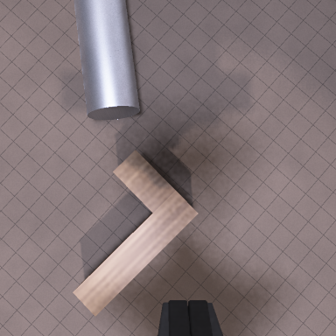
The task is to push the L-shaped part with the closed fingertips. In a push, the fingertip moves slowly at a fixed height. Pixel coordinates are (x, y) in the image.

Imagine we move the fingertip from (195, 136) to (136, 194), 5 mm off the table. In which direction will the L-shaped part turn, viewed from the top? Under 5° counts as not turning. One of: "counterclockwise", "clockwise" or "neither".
counterclockwise
